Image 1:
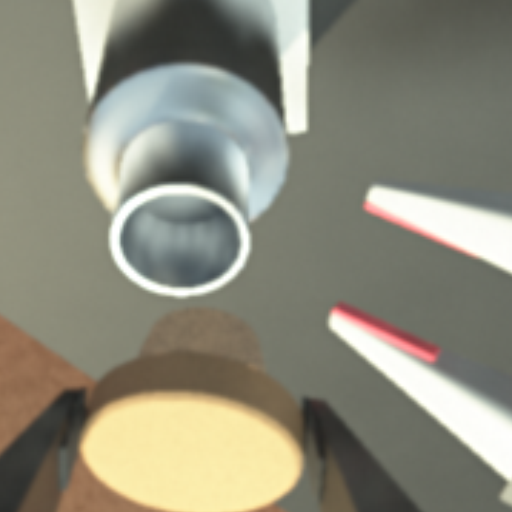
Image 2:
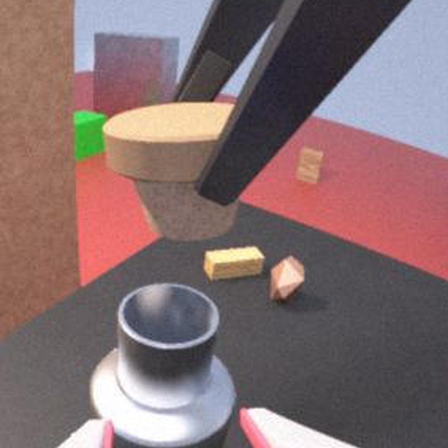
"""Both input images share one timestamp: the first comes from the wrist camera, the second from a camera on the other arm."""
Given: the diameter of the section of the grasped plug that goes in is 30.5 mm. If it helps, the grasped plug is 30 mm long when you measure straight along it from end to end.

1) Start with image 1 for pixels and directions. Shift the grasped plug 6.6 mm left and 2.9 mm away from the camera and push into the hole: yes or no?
No. Tilt the grasped plug's rear end 4° right and 6° toward the camera, pivoting on its leading end. Then make that move, and push it straight in.
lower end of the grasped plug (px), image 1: (204, 343)
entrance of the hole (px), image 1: (179, 243)
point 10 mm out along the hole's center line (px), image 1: (178, 269)
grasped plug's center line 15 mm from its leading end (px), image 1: (197, 400)
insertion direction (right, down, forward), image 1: [0.05, -0.69, 0.73]
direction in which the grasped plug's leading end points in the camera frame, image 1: [0.12, -0.76, 0.64]
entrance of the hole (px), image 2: (169, 312)
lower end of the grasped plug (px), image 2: (191, 221)
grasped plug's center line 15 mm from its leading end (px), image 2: (188, 170)
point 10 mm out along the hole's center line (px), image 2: (170, 288)
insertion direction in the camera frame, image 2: [-0.06, 0.83, 0.56]
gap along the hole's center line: 38.0 mm
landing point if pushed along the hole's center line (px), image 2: (180, 324)
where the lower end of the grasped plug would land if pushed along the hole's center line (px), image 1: (207, 235)

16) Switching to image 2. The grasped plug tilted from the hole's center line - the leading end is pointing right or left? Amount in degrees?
7° right

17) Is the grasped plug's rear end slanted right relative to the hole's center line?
no

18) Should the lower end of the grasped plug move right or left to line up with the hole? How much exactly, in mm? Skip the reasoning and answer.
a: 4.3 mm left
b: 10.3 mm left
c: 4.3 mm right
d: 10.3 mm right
a

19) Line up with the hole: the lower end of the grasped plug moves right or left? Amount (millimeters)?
4.3 mm left
